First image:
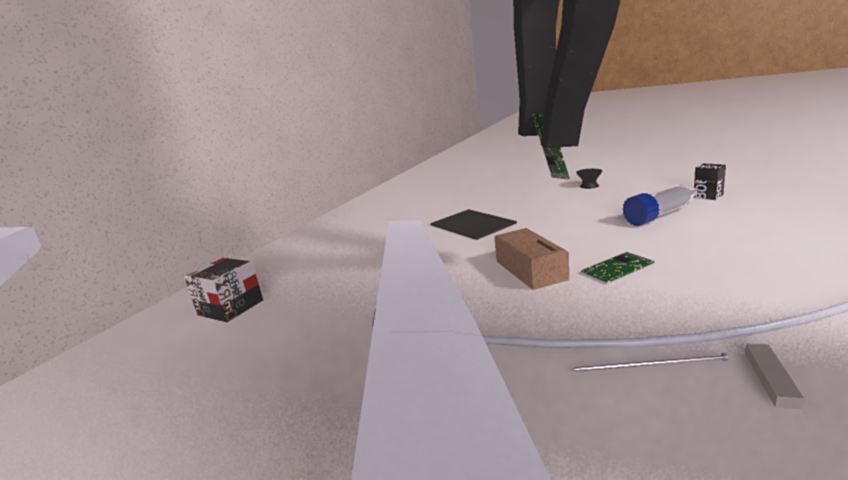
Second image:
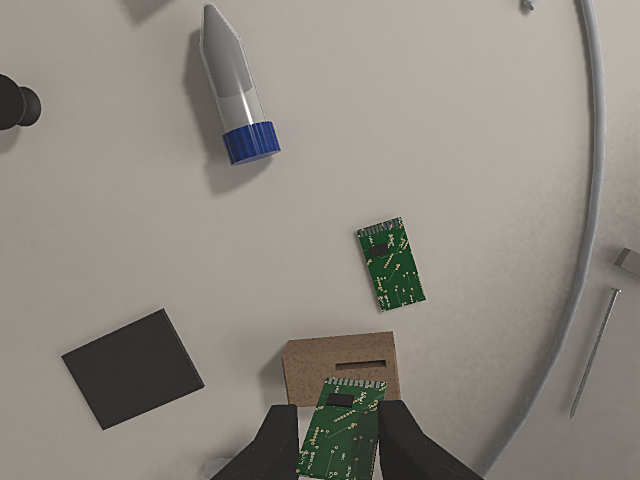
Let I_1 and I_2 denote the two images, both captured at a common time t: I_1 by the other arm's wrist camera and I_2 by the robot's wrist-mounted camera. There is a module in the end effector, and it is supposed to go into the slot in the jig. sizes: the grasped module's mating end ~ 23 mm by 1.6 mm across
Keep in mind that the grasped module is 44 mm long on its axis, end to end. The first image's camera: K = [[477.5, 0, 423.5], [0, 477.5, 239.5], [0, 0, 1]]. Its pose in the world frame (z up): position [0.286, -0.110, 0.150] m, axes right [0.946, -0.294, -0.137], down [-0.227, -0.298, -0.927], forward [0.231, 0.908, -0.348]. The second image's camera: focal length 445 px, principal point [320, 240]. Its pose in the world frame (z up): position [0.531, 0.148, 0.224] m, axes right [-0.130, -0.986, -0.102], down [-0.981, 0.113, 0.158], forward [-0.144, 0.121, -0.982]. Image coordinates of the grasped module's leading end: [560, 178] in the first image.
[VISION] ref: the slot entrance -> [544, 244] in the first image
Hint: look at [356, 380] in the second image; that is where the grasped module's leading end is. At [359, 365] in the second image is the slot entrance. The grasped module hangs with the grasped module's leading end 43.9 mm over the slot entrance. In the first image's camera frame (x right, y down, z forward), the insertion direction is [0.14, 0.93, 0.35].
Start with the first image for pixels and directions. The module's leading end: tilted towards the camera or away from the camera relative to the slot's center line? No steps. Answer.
towards
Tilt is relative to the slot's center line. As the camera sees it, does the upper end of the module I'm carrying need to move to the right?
Yes
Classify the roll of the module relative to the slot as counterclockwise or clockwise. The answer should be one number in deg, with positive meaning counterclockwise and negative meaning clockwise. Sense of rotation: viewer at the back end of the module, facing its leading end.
-4
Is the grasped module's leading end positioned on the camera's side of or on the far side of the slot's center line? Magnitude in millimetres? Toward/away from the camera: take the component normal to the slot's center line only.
6.4 mm to the far side
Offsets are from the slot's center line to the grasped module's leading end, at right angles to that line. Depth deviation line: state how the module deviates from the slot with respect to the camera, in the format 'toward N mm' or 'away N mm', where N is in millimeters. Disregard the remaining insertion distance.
away 6.4 mm
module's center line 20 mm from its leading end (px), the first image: [551, 149]
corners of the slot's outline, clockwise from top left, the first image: [533, 239], [537, 238], [556, 249], [551, 250]
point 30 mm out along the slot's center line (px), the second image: [358, 396]
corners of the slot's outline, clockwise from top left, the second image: [334, 364], [385, 360], [386, 366], [335, 370]
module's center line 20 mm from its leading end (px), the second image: [346, 418]
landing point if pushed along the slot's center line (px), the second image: [358, 337]
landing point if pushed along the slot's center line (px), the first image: [563, 240]
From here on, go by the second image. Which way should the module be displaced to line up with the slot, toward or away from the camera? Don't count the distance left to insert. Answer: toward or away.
away
